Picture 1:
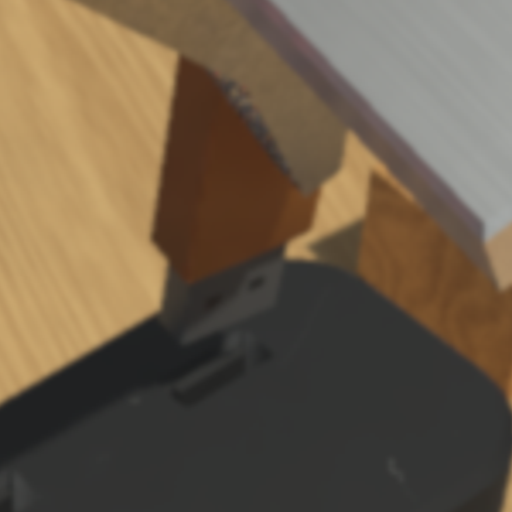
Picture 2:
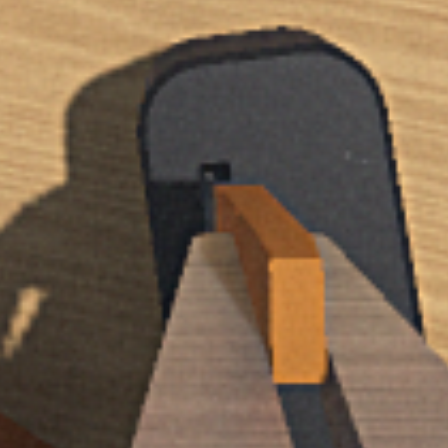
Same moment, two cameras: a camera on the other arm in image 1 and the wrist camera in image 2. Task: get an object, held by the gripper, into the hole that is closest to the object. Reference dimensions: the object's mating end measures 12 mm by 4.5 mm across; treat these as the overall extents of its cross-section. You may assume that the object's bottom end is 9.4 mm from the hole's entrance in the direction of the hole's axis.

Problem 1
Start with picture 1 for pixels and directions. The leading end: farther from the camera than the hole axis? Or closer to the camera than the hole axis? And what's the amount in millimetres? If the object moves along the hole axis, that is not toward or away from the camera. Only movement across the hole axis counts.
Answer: closer, 0.8 mm
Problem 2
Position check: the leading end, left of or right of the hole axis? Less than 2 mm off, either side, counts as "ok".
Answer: ok
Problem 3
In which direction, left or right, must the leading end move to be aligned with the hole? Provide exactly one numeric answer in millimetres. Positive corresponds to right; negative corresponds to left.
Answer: 0.3
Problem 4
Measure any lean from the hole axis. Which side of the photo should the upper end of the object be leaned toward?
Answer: The left.
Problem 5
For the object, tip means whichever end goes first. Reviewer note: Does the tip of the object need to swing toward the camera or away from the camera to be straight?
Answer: The tip needs to swing 4.8° toward the camera.
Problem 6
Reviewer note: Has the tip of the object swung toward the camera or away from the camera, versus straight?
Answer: The tip has swung 4.8° away from the camera.
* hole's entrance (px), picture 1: (215, 368)
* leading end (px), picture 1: (216, 312)
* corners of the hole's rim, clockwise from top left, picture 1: (154, 381), (242, 328), (275, 355), (186, 409)
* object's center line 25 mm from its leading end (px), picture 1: (248, 147)
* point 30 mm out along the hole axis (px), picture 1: (228, 159)
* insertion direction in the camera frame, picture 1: [0.06, 0.72, 0.69]
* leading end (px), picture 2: (225, 222)
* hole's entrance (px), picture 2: (219, 203)
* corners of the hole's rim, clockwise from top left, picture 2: (197, 165), (229, 161), (242, 242), (209, 246)
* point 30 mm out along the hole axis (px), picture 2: (229, 253)
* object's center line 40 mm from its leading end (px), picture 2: (281, 297)
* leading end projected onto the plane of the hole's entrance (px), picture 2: (222, 208)
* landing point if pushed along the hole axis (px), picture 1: (212, 372)
